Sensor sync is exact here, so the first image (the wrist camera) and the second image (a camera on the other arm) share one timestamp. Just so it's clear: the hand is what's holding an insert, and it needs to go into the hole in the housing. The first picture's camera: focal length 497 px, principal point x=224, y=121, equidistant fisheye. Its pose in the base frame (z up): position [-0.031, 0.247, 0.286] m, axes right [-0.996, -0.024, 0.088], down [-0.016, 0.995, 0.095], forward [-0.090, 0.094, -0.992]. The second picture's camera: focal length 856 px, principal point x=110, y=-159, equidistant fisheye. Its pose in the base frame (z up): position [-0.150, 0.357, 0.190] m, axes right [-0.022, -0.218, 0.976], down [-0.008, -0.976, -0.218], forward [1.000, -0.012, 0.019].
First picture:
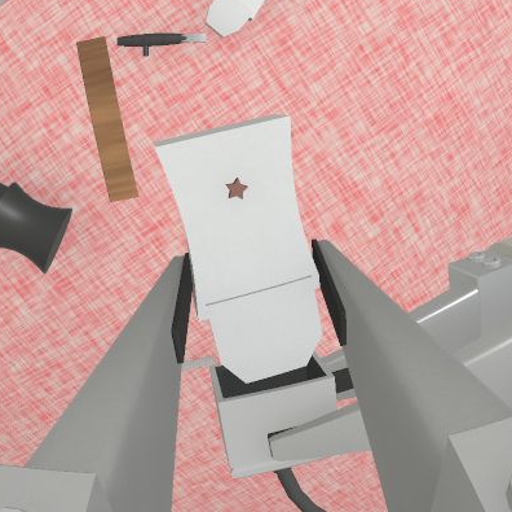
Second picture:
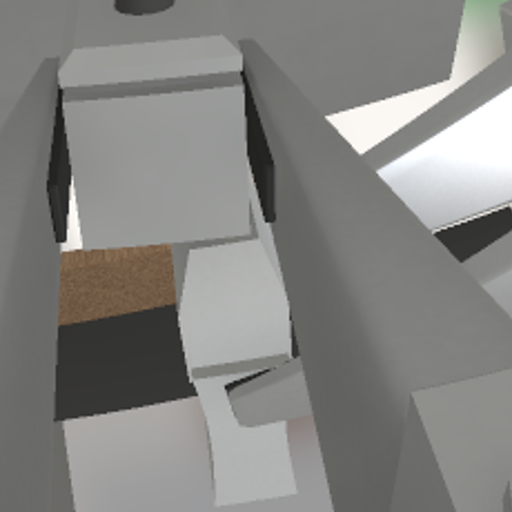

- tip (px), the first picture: x=271, y=365
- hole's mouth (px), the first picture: x=268, y=372
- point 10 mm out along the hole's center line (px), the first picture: x=263, y=334
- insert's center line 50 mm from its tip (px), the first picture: x=220, y=138
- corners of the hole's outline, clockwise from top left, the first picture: x=219, y=368, x=304, y=350, x=321, y=374, x=227, y=395
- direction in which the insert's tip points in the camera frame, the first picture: [0.22, 0.97, 0.07]
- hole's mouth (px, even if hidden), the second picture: x=161, y=182
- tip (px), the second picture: x=218, y=211
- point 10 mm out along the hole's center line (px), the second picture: x=166, y=246
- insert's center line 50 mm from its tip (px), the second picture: x=246, y=434
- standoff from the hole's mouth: 5.3 mm
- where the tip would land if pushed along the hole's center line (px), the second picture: x=216, y=176
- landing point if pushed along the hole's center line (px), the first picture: x=274, y=385
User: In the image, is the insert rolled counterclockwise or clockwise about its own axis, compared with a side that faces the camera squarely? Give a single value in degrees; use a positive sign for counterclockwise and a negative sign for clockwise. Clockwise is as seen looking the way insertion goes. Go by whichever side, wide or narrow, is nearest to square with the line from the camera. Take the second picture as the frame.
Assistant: -2
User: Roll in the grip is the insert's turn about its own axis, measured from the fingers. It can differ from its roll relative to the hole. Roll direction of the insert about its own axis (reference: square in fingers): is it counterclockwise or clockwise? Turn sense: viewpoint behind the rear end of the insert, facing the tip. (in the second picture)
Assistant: counterclockwise
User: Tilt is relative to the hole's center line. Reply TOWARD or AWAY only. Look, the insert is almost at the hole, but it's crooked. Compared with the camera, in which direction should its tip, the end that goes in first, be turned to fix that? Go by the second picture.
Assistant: AWAY
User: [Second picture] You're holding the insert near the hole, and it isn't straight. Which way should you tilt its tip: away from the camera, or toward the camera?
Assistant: away
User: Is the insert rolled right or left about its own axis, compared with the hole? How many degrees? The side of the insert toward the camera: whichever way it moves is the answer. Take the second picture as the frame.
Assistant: 0°
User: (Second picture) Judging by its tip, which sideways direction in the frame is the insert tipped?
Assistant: Left
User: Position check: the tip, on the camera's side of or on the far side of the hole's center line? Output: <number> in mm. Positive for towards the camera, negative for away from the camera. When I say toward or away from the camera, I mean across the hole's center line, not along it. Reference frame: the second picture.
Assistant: -0.3
